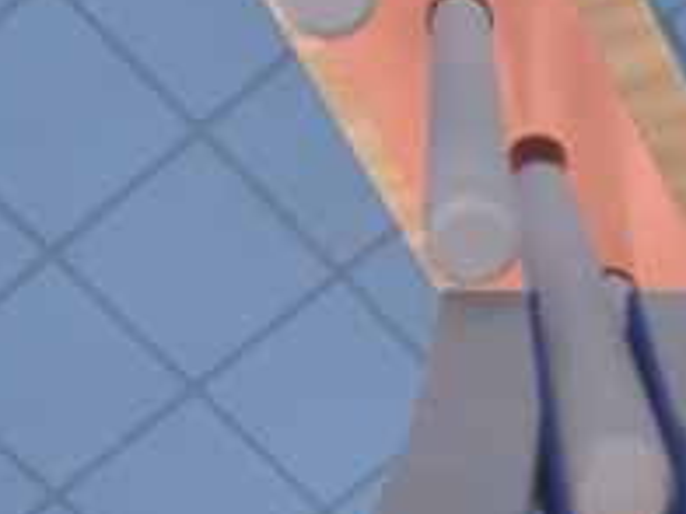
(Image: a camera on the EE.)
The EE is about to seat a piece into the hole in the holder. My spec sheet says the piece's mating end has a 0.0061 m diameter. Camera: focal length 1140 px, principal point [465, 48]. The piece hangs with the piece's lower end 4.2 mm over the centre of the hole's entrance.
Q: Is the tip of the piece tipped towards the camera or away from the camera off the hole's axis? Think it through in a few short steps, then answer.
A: If it were straight, the piece would be seen about 23° from end-on
It's seen about 17° from end-on
Its rear end leans 23 - 17 = 6° towards the camera, so its tip points away from the camera
Answer: away

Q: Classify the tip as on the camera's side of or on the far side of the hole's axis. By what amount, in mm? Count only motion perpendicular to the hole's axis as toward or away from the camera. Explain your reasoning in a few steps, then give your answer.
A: Tip at [531, 159], hole at [536, 163]
Gap along the axis ≈ 4.2 mm
Pushed straight in, it lands at [529, 150]
Its miss has a component of 14.9 px towards the camera
Scale that way ≈ 5.61 px/mm
Offset = 14.9 / 5.61 = 2.7 mm
Answer: 2.7 mm to the camera's side

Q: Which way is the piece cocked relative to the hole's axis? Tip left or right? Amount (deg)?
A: 1 degree left
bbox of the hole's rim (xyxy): [504, 134, 568, 193]
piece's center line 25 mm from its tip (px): [545, 211]
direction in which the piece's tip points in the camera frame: [-0.02, -0.20, 0.98]
